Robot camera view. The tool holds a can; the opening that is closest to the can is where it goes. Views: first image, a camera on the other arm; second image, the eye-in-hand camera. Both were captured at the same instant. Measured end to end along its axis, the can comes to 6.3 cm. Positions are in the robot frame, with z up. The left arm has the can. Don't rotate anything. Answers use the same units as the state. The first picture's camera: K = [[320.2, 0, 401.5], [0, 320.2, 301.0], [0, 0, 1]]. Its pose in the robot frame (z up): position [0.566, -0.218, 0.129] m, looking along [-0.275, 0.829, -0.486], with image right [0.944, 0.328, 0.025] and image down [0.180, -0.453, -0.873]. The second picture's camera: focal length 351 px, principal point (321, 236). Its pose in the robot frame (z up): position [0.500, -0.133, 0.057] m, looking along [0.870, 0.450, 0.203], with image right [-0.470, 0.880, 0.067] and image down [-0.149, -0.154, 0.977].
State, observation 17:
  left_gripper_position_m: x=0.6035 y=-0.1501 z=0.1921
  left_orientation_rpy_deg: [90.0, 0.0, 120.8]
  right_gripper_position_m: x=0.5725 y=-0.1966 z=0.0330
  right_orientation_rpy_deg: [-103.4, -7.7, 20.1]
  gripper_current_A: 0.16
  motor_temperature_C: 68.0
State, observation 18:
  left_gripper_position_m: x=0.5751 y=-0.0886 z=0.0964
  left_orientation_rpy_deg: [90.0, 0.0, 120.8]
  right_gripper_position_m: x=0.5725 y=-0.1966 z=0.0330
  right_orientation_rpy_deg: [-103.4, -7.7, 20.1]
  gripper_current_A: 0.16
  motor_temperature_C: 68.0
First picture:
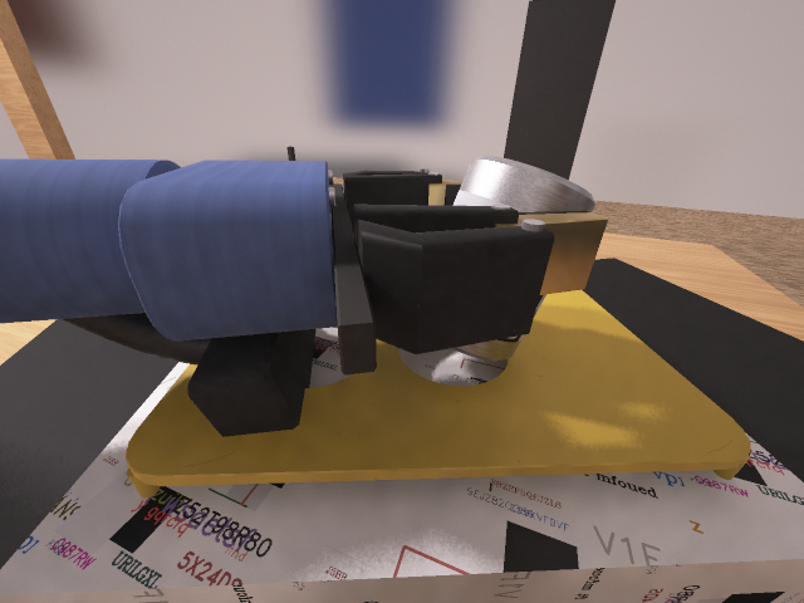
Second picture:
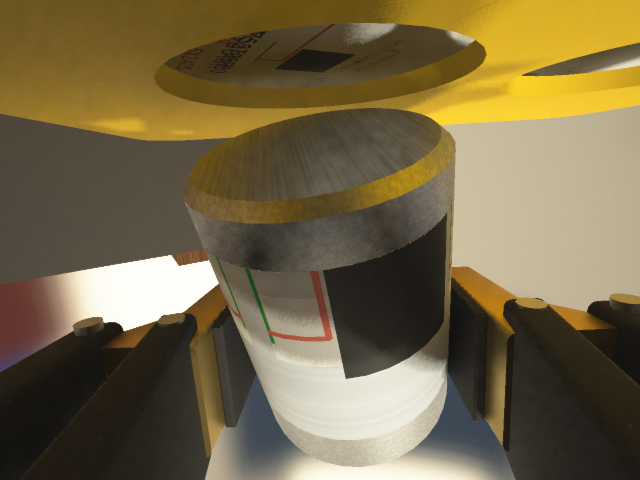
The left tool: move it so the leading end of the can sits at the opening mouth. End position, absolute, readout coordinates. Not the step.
x=0.5726 y=-0.0880 z=0.0875
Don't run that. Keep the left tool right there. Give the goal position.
x=0.5751 y=-0.0886 z=0.0964
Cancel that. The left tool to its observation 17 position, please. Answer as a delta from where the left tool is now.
x=0.0284 y=-0.0615 z=0.0957
